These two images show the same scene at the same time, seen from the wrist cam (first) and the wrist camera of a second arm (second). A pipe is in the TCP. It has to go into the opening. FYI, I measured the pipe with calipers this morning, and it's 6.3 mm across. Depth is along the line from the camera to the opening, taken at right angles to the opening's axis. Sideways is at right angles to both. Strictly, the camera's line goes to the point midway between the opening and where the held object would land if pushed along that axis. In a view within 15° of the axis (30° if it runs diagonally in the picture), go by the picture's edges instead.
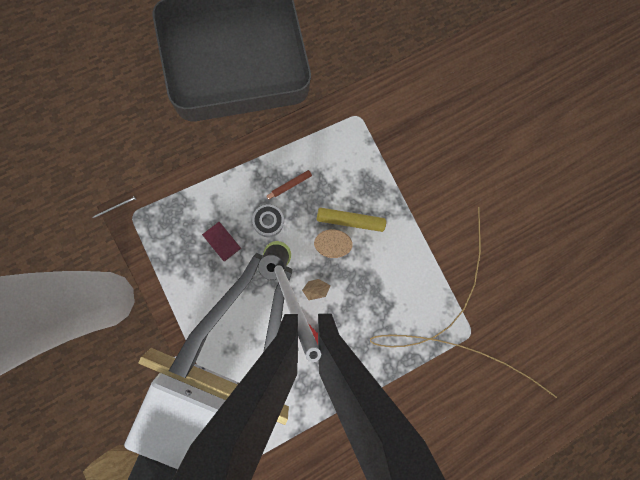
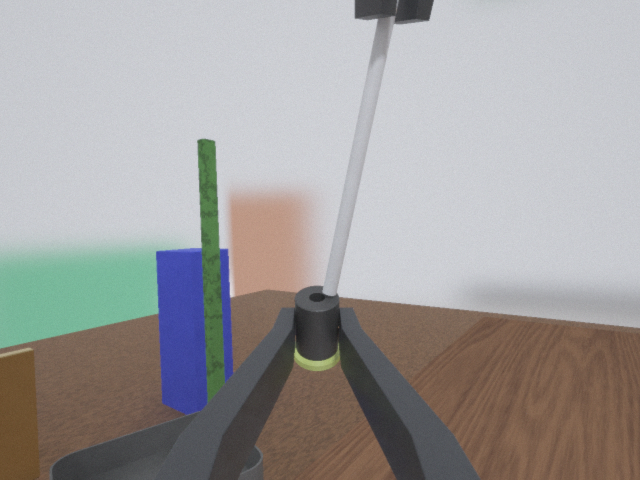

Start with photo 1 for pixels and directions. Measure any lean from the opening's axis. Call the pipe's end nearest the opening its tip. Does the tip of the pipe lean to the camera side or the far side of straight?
It leans to the far side, by 11°.
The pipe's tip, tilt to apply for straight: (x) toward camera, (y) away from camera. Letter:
x
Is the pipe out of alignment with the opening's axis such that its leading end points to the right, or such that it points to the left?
left
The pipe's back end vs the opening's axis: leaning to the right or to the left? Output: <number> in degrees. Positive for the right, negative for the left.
11
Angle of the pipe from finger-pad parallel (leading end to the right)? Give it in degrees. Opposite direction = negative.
-10
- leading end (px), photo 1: (278, 269)
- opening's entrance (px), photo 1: (271, 267)
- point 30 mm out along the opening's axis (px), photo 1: (264, 283)
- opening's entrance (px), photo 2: (317, 297)
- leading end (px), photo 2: (329, 292)
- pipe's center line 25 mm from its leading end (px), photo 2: (340, 238)
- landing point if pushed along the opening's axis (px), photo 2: (329, 295)
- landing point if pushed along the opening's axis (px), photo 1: (278, 268)
